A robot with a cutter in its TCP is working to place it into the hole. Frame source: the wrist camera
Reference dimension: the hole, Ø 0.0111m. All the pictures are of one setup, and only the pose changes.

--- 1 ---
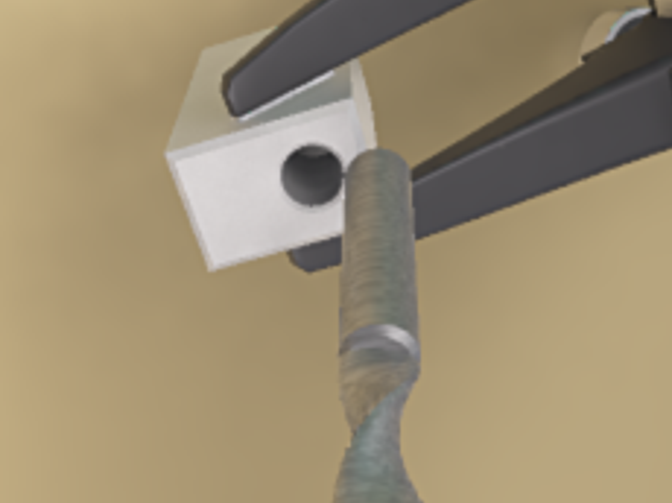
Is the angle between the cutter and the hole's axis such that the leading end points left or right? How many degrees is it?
Right, 3 deg
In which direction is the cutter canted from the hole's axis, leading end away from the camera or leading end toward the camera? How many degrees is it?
Toward, 8 deg
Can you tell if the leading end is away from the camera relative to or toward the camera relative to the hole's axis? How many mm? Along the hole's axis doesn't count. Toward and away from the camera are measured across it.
Toward, 2.5 mm
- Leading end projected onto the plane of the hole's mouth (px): (375, 159)
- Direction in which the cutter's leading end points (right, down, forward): [0.03, -0.66, 0.75]

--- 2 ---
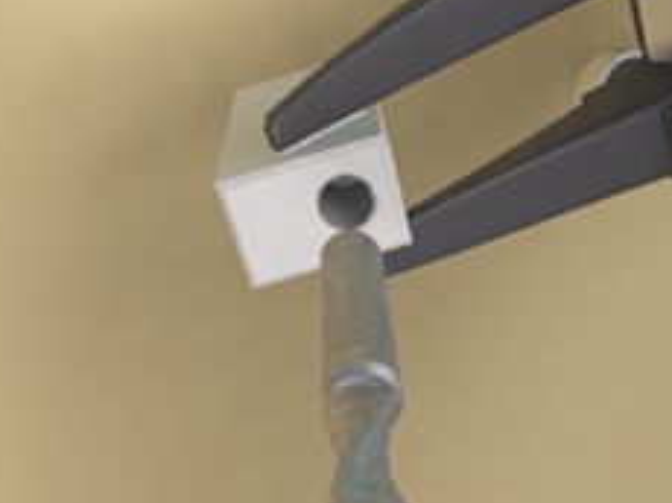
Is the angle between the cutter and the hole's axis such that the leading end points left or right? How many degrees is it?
0 deg
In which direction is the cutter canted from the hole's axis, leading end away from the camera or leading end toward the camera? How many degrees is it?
0 deg
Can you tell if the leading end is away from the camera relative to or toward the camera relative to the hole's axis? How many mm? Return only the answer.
0.0 mm
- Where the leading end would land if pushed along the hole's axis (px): (345, 204)
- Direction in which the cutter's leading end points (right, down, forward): [-0.02, -0.51, 0.86]

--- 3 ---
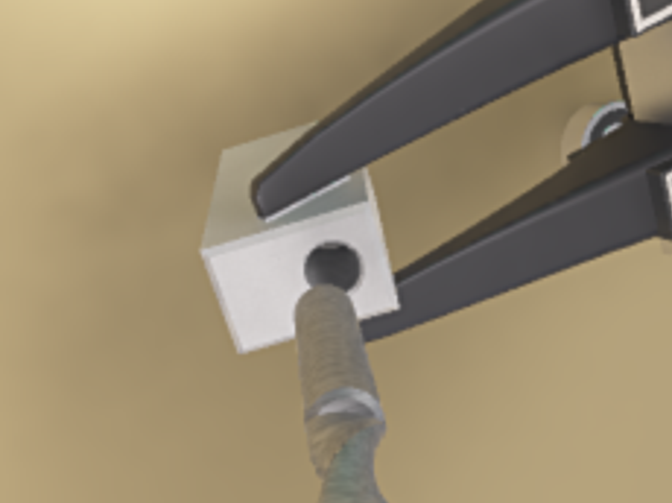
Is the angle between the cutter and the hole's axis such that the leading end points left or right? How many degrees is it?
Left, 2 deg
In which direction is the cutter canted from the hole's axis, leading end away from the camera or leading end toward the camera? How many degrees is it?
Away, 5 deg
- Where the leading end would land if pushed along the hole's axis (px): (321, 271)
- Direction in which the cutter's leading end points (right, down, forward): [-0.06, -0.40, 0.91]

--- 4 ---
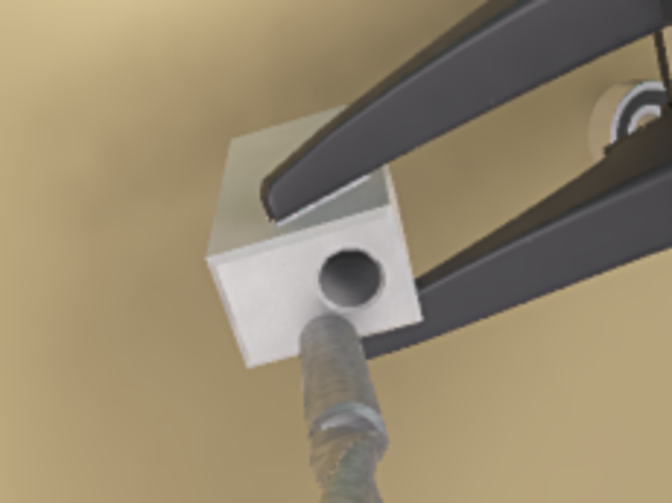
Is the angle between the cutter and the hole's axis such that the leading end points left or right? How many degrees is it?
Left, 3 deg
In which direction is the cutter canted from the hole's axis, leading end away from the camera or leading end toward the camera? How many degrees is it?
Away, 10 deg
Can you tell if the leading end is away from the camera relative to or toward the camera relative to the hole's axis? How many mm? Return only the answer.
Away, 9.9 mm
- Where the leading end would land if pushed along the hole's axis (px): (328, 332)
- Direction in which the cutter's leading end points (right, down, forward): [-0.05, -0.34, 0.94]

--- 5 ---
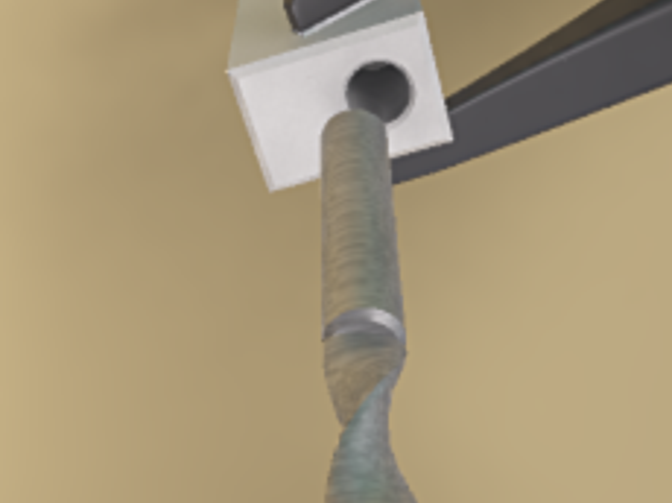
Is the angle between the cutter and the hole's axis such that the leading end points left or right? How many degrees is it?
Right, 1 deg
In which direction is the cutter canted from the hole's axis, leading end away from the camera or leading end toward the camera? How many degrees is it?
Toward, 8 deg
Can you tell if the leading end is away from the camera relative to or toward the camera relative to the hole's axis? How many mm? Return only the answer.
Away, 1.4 mm
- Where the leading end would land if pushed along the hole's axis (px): (351, 107)
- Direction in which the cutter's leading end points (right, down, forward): [-0.01, -0.72, 0.70]

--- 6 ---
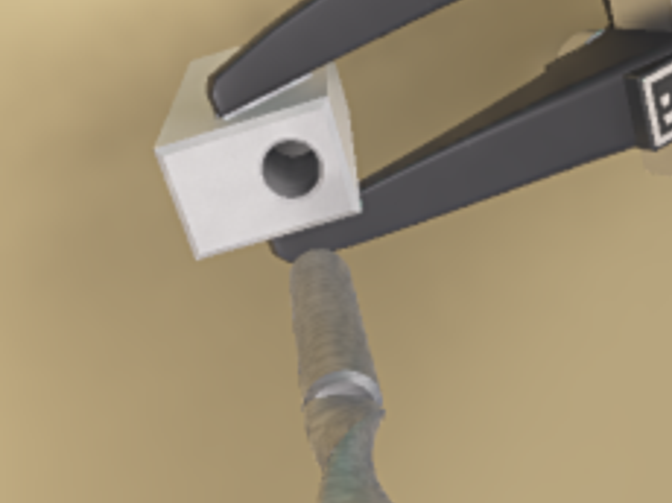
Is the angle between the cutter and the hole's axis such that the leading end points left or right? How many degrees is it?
Left, 3 deg
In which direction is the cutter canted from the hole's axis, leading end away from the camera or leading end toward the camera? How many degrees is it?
Away, 2 deg
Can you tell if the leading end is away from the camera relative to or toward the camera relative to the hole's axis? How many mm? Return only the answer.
Away, 11.7 mm
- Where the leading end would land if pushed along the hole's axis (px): (318, 231)
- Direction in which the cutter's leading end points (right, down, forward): [-0.07, -0.47, 0.88]

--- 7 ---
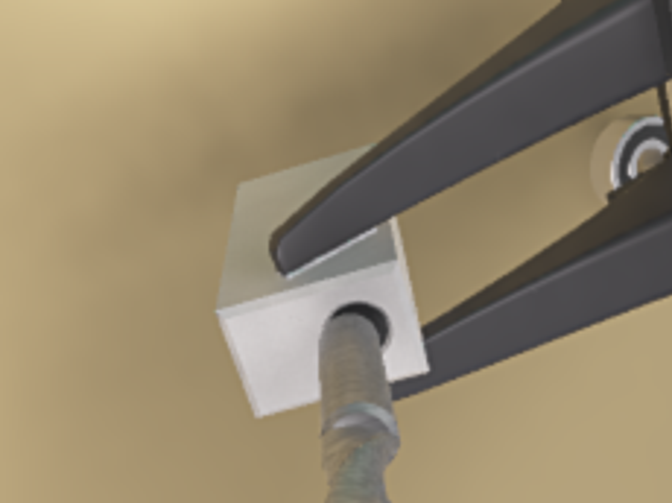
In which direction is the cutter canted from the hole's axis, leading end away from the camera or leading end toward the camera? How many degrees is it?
Away, 10 deg
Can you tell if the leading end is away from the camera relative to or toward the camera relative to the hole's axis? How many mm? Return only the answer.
Away, 1.1 mm
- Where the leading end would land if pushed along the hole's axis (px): (348, 339)
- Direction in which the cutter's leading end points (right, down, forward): [-0.01, -0.34, 0.94]

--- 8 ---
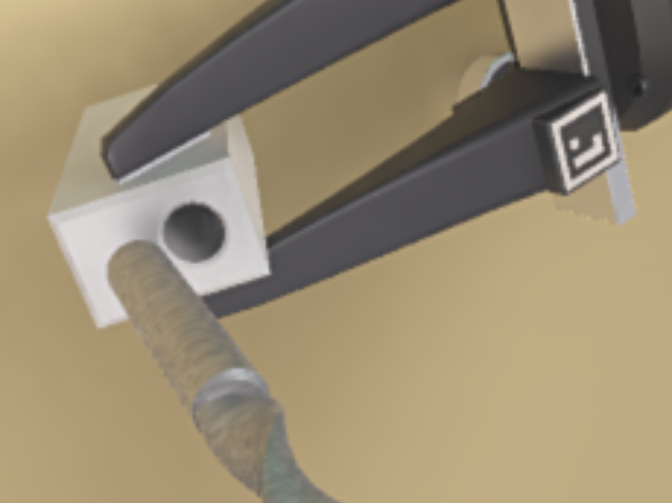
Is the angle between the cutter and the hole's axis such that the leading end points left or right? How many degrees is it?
Left, 17 deg
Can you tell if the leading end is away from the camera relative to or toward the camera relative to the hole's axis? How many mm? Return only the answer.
Away, 2.0 mm
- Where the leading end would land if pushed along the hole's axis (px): (140, 240)
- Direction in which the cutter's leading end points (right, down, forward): [-0.39, -0.48, 0.79]
